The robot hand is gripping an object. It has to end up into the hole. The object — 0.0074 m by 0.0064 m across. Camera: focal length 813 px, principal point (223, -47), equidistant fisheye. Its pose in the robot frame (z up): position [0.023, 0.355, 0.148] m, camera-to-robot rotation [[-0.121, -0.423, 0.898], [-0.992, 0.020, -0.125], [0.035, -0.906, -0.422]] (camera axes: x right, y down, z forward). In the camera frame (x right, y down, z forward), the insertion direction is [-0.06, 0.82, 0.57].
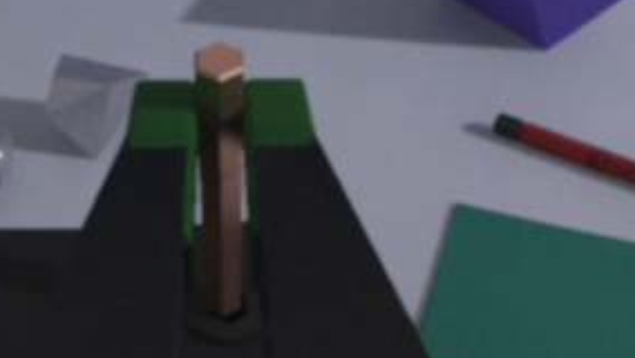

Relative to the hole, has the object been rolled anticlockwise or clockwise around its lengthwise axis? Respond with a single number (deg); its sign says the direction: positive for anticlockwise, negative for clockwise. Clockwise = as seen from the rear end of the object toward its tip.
-6
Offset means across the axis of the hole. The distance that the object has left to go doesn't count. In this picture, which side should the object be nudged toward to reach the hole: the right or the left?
It should be nudged toward the right.
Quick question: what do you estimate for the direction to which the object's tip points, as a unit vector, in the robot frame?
[0.20, -0.07, -0.98]
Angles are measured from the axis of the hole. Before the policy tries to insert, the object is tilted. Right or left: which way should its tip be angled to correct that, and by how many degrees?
Left, 3 degrees
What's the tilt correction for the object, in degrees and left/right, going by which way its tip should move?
3° left
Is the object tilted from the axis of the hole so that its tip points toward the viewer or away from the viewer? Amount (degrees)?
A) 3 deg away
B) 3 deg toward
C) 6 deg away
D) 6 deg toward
A
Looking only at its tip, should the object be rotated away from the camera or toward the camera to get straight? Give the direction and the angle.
Toward the camera, 3°
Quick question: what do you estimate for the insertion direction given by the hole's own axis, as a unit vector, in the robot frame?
[0.17, 0.00, -0.98]
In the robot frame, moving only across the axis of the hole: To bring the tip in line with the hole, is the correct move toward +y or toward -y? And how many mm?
-y, 0.9 mm
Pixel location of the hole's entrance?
(227, 304)
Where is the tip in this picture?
(222, 300)
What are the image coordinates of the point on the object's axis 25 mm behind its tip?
(221, 230)
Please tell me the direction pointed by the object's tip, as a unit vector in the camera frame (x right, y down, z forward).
[0.01, 0.80, 0.60]
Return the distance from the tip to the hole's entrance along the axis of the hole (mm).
1.4 mm
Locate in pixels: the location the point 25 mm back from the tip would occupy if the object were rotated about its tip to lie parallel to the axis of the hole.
(230, 225)
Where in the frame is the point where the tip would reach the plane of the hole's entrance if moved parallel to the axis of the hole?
(222, 304)
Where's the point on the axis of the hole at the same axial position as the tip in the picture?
(227, 301)
